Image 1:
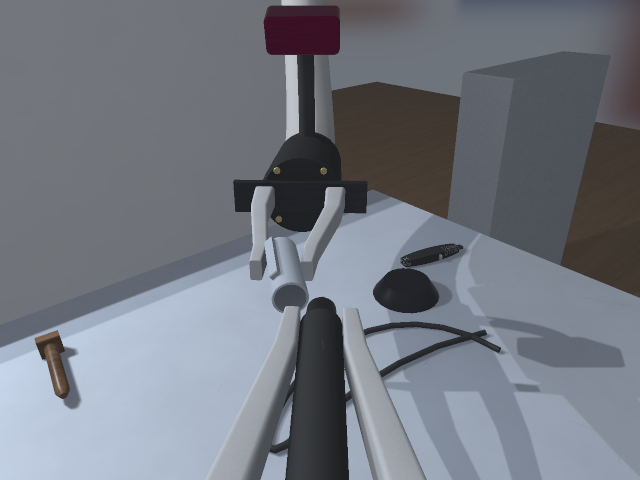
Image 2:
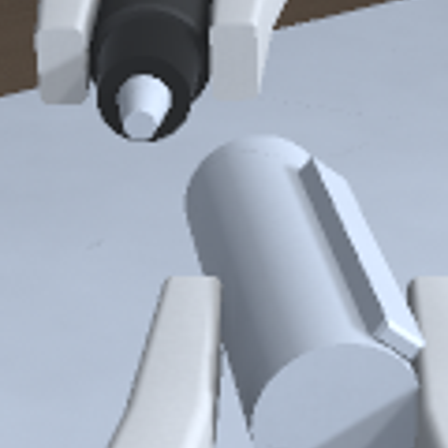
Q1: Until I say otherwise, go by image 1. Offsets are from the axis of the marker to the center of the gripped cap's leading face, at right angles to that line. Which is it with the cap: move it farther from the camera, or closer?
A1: Move it closer to the camera, 6 mm.
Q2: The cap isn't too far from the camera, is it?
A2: Yes, it is.
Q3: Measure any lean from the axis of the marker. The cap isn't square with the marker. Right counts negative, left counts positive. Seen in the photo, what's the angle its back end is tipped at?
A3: 10.1°
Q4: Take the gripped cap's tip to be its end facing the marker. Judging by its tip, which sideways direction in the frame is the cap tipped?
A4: Right
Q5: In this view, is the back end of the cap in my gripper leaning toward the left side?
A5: Yes
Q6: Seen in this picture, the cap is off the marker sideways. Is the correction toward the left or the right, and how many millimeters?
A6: Toward the right, 14 mm
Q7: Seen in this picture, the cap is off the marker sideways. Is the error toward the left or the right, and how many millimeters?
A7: Toward the left, 14 mm
